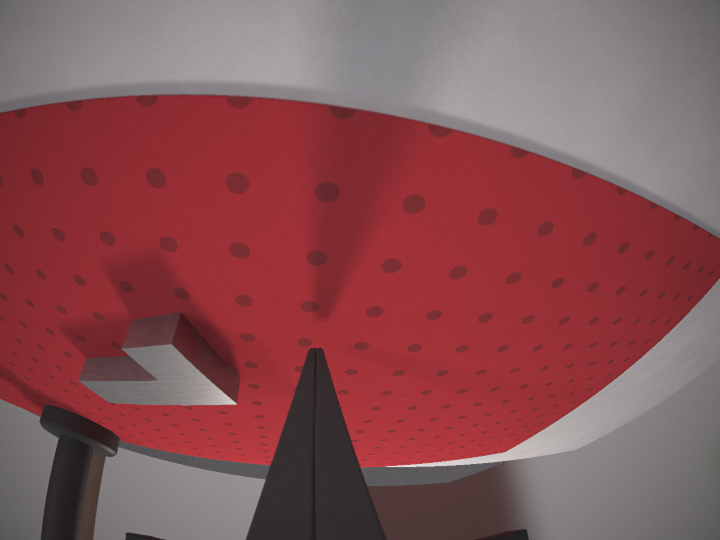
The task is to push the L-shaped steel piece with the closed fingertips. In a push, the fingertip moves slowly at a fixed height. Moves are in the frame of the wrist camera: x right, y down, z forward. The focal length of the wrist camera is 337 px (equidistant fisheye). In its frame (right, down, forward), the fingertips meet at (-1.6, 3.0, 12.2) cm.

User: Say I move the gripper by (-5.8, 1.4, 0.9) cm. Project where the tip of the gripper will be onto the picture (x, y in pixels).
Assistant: (190, 370)

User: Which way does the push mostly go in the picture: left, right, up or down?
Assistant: left

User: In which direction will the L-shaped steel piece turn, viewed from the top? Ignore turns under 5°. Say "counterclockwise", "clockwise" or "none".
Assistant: none
